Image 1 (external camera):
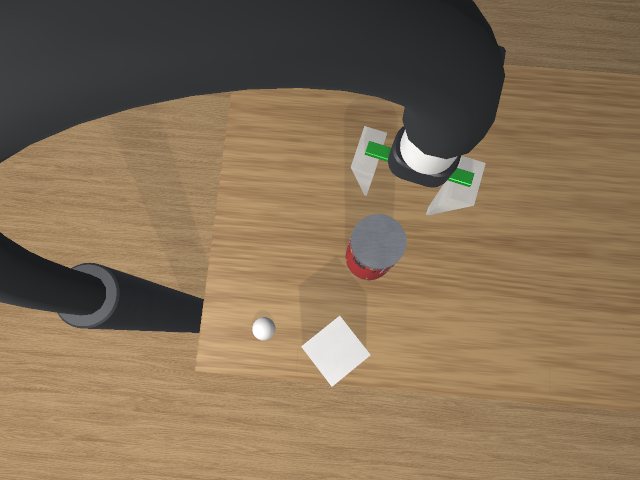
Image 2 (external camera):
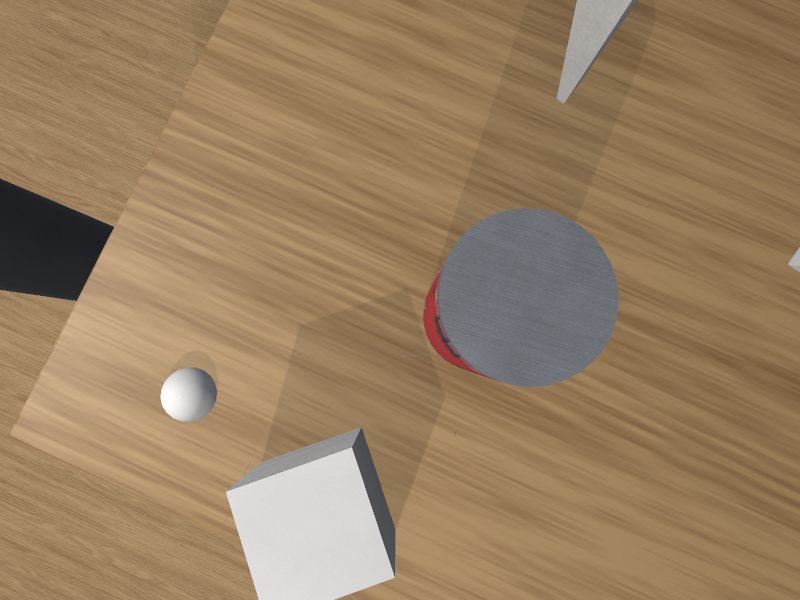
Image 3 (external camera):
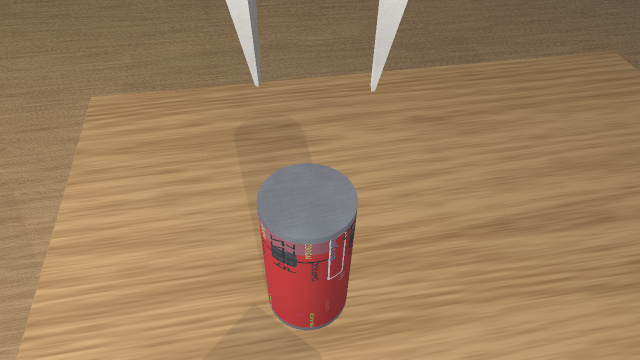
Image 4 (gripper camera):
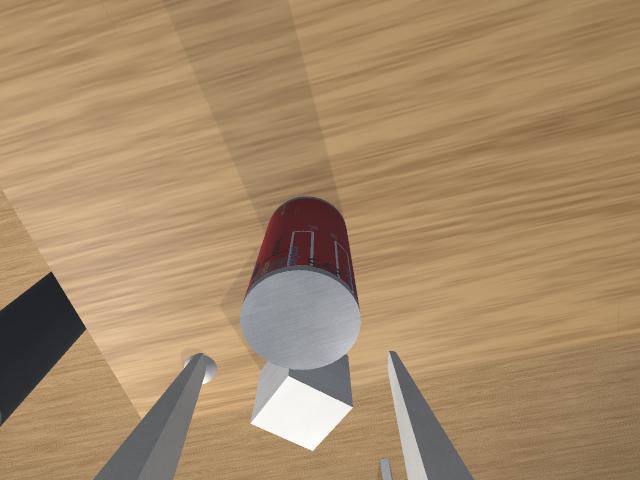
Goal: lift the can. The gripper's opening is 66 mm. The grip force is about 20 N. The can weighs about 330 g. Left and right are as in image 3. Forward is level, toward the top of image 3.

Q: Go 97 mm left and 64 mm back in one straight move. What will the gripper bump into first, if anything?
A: Nothing
